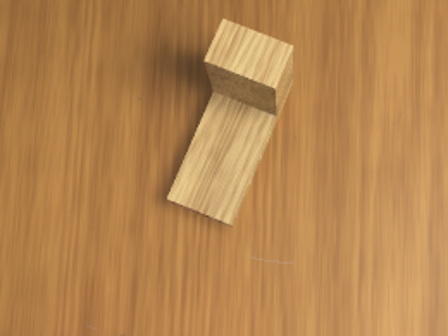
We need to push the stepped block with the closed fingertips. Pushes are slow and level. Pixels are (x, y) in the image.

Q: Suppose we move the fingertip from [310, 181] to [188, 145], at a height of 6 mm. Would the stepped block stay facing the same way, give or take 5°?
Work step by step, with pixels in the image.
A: In the image, it goes mostly left.
The center of mass is at [242, 99]. Projected to the push's height, it's at [244, 108].
The push's line passes below the center of mass.
Pushing left, below the center of mass, turns it clockwise.
Answer: No
